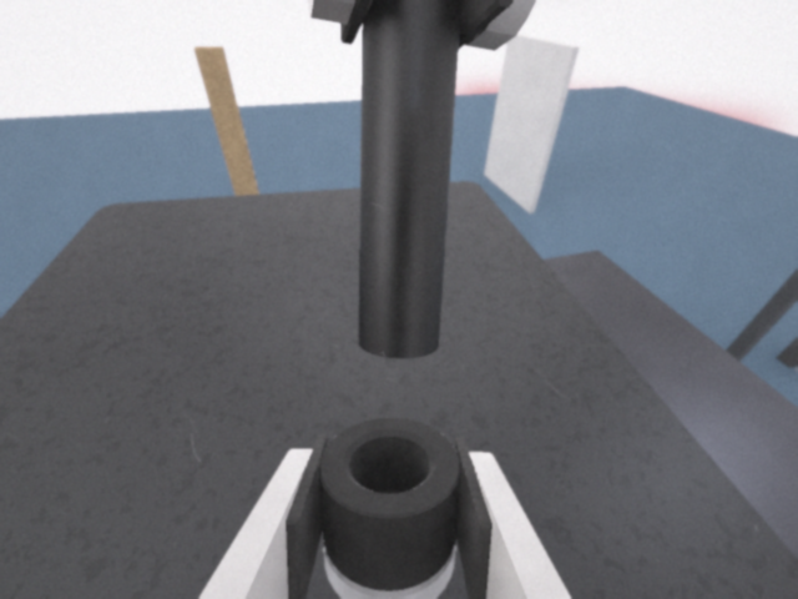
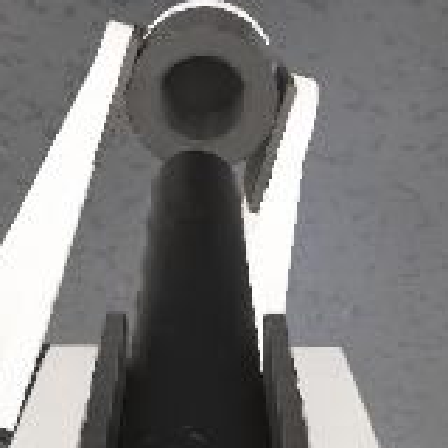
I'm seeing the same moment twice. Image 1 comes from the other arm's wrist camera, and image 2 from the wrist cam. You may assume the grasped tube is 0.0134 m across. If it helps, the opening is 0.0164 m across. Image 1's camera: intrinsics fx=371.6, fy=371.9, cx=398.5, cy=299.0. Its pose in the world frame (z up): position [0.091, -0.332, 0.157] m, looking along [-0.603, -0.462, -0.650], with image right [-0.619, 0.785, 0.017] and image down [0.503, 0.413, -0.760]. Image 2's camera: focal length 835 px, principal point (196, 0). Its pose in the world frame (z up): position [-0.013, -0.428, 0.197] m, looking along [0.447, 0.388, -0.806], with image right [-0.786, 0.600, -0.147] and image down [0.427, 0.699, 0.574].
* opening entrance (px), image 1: (390, 457)
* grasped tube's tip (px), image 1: (398, 342)
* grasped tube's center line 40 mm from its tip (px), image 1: (409, 76)
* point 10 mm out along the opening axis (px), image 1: (390, 414)
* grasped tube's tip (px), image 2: (195, 191)
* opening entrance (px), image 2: (201, 100)
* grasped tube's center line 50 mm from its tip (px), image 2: (194, 405)
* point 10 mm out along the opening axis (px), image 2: (199, 119)
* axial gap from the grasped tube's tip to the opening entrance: 27.2 mm
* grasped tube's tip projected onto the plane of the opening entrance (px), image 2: (201, 128)
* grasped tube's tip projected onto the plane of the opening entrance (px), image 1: (397, 476)
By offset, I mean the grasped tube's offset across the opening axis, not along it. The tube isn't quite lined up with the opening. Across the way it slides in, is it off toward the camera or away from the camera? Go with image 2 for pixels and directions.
away
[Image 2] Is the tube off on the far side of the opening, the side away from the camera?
Yes
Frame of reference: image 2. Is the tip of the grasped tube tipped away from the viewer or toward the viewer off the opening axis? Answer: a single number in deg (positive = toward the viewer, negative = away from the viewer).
-1.9
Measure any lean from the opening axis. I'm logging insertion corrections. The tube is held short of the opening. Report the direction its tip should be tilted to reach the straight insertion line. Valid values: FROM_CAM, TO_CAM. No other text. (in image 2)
TO_CAM
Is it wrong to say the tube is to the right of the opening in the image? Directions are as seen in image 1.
No
